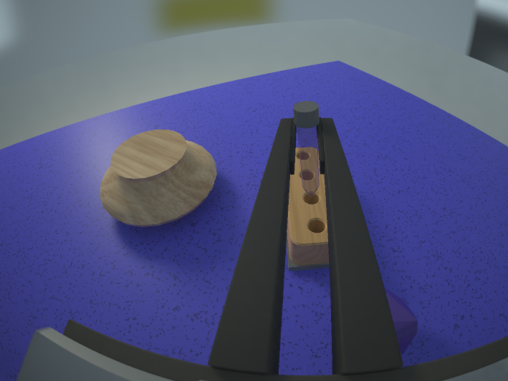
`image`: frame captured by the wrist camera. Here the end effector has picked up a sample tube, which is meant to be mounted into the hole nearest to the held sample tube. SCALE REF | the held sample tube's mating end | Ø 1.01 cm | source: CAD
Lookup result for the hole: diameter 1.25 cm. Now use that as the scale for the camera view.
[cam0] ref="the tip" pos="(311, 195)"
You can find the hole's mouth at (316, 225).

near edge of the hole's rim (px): (316, 232)
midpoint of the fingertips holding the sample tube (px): (306, 123)
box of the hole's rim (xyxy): [308, 218, 325, 232]
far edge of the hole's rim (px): (317, 218)
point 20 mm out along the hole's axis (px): (319, 207)
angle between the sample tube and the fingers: 91 degrees
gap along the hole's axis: 38 mm
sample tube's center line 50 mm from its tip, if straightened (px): (317, 126)
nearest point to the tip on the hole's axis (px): (321, 189)

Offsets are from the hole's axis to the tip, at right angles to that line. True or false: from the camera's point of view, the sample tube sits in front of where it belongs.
True

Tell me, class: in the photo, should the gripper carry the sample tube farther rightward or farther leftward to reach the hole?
It should carry it farther rightward.

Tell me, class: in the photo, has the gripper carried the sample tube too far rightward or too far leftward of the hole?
It has carried it too far leftward.

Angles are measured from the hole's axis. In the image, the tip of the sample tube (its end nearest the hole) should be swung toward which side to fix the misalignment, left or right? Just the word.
left

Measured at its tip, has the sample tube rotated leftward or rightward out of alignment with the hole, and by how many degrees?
Rightward, 6°
